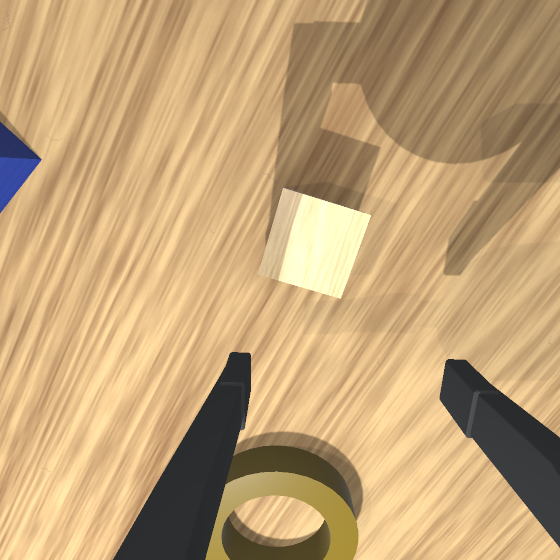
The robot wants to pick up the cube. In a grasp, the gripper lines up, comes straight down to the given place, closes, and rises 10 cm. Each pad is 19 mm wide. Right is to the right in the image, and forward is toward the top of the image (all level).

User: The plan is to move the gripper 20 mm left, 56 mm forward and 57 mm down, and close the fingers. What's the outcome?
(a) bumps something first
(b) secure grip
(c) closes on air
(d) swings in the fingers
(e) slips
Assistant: b

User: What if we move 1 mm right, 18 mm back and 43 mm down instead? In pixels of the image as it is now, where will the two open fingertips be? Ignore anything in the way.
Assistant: (260, 364) and (409, 369)

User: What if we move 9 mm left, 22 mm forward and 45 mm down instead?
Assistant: (242, 297) and (396, 302)
